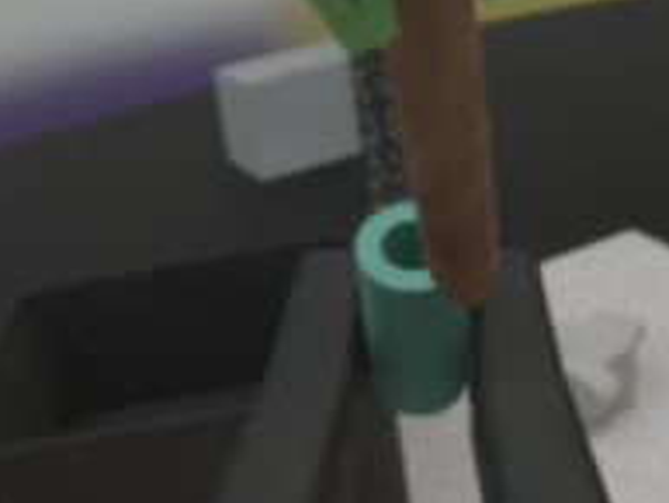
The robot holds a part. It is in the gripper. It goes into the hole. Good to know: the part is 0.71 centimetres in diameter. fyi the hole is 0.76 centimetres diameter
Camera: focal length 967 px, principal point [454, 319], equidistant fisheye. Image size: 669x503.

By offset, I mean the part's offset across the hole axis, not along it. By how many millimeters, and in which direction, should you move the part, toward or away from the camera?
11.0 mm away from the camera
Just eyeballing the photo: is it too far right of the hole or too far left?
It's too far right.
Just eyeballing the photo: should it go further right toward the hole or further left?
It should go further left.
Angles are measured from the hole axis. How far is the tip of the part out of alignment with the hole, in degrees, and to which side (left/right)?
5 degrees, right
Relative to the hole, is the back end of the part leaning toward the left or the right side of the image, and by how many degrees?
Toward the left side, 5 degrees
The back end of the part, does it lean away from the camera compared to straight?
No
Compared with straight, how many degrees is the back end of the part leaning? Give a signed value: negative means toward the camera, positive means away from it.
-3°
